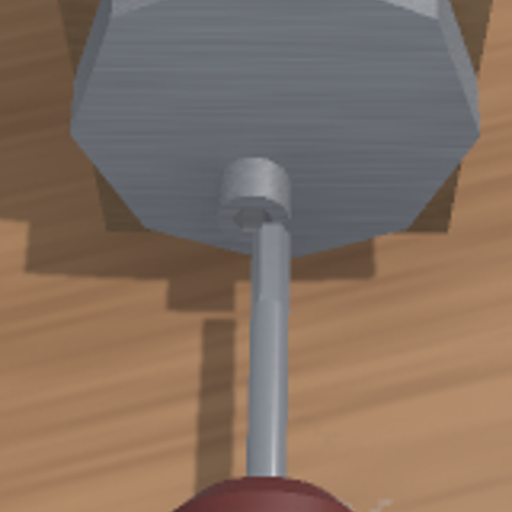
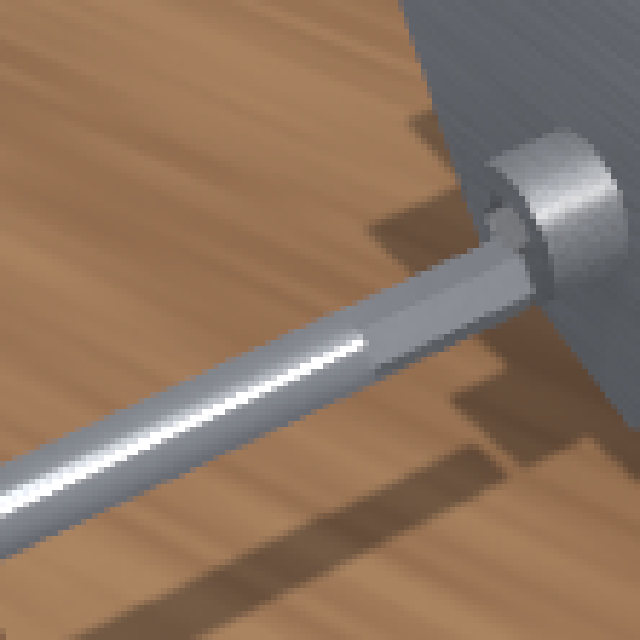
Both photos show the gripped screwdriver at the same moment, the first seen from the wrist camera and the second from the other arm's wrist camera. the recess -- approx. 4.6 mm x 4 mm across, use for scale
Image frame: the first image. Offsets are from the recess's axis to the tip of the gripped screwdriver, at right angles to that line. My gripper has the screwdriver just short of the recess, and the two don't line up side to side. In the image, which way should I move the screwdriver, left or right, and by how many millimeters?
Left, 2.0 mm
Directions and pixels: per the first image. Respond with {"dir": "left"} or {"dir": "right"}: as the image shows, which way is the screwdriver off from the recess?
{"dir": "right"}
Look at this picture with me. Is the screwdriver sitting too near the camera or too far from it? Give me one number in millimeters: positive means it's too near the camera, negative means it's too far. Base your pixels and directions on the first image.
-0.7 mm
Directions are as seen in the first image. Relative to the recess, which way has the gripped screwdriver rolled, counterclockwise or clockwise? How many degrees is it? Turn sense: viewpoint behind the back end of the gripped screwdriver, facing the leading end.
0°
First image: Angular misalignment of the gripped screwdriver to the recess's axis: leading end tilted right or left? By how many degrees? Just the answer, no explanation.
0°
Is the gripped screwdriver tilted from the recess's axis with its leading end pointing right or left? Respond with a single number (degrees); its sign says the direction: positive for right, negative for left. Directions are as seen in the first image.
0
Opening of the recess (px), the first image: (252, 219)
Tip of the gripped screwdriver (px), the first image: (271, 232)
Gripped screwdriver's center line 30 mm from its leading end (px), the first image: (266, 481)
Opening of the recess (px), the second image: (509, 235)
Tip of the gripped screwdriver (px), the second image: (516, 272)
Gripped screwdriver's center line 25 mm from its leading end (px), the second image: (86, 473)
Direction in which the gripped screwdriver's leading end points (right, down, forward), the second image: [0.80, -0.45, 0.40]
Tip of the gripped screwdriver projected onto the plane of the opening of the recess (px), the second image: (532, 264)
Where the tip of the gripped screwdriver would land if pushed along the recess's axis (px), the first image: (271, 224)
